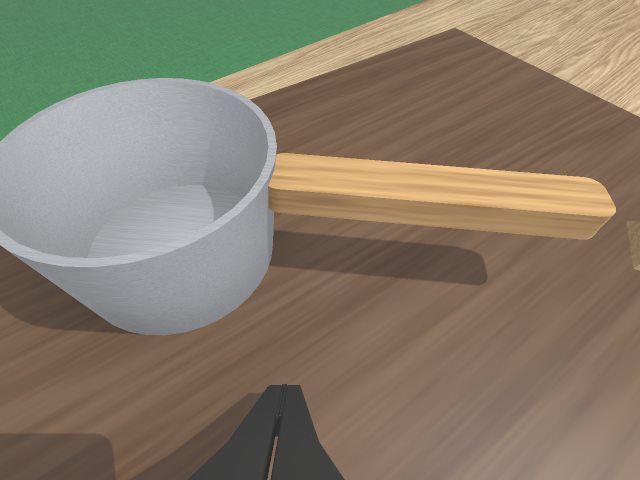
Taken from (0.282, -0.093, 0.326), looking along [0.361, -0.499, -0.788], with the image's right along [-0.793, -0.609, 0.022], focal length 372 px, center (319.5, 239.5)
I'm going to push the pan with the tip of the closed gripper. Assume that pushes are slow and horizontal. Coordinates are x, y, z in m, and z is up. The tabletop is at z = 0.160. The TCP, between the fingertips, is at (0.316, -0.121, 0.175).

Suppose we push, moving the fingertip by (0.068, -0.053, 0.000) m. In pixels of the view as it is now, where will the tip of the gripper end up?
(252, 228)

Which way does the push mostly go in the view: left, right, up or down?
up

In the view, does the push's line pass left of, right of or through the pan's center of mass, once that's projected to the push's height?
Right of it

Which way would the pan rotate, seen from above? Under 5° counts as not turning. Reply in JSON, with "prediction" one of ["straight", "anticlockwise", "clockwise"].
{"prediction": "anticlockwise"}
